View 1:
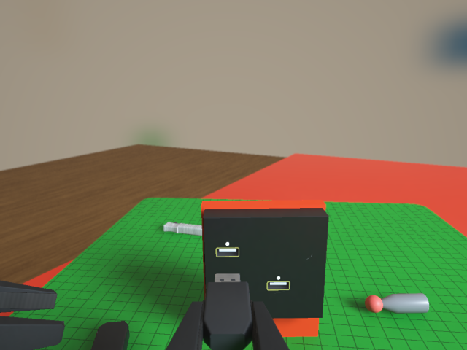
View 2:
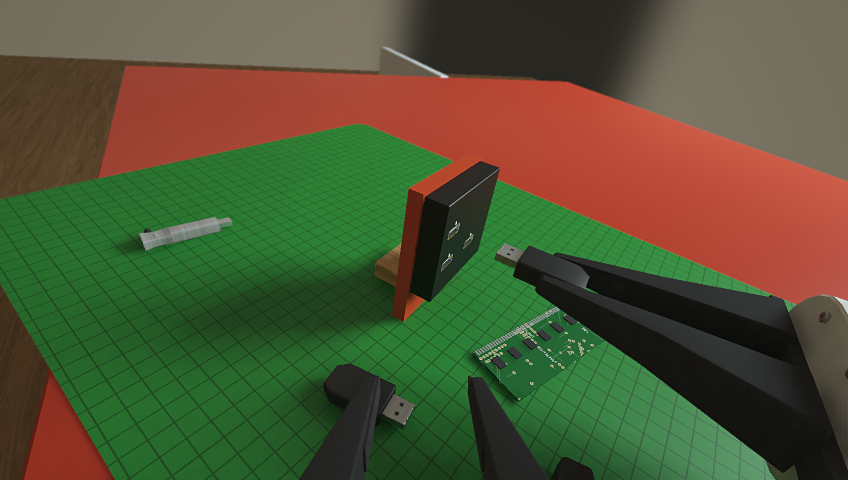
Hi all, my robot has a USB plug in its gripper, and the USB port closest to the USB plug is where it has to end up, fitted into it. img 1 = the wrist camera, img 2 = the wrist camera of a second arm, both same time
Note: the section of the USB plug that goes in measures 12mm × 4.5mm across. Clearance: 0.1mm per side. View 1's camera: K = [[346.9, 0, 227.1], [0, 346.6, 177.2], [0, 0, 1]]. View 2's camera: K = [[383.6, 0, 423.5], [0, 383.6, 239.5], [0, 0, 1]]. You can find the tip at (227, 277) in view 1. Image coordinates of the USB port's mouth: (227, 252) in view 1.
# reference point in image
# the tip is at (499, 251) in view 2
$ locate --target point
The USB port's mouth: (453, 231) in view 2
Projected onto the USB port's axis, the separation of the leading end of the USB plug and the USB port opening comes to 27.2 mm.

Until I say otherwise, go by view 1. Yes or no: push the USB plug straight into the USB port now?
Yes. It's lined up and straight, so slide it straight in.

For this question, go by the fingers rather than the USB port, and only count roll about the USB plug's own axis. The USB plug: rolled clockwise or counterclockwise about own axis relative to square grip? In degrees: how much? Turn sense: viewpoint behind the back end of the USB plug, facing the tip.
Counterclockwise, 1°

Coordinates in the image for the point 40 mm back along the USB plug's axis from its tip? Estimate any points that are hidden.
(227, 333)

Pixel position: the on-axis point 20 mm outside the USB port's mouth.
(227, 270)

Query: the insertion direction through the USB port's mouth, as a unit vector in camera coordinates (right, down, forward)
[0.00, -0.25, 0.97]

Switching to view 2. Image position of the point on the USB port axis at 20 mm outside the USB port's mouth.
(486, 245)

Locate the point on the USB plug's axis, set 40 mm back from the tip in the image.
(574, 283)

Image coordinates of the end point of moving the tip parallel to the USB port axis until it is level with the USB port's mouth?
(453, 231)

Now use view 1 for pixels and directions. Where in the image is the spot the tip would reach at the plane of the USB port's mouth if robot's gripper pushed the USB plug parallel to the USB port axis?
(227, 252)
